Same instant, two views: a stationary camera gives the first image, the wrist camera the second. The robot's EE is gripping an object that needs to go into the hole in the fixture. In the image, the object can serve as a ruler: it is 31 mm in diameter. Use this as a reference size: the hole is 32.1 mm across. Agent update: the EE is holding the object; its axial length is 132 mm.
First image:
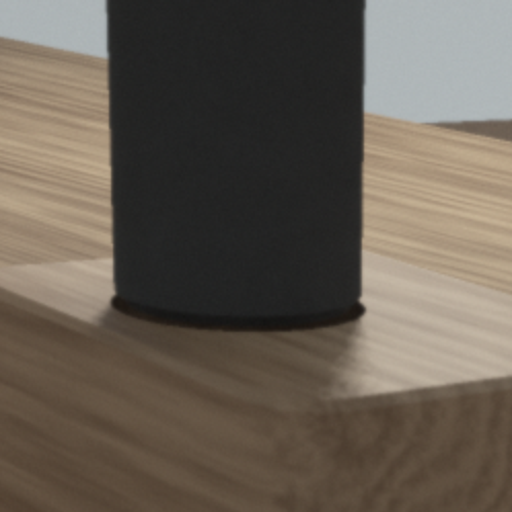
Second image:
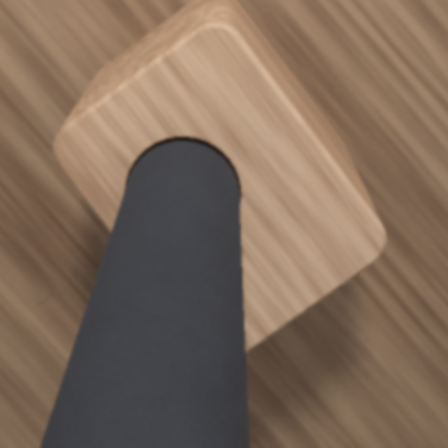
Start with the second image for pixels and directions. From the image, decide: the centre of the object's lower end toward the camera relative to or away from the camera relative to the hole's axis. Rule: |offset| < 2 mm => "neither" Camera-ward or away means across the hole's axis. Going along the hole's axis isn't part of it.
neither
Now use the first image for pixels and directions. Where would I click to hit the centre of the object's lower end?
x=239, y=302
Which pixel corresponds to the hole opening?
x=239, y=304
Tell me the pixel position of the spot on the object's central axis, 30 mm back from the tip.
x=238, y=64
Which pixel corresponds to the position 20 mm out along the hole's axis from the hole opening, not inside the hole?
x=240, y=147
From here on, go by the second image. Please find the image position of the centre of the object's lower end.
x=182, y=194
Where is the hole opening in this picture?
x=183, y=193
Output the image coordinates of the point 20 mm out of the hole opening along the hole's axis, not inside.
x=179, y=225
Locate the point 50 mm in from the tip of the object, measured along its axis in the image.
x=169, y=290
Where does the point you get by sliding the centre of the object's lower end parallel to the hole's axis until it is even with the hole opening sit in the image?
x=183, y=194
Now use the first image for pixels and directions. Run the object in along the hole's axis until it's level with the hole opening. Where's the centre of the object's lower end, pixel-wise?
x=239, y=304
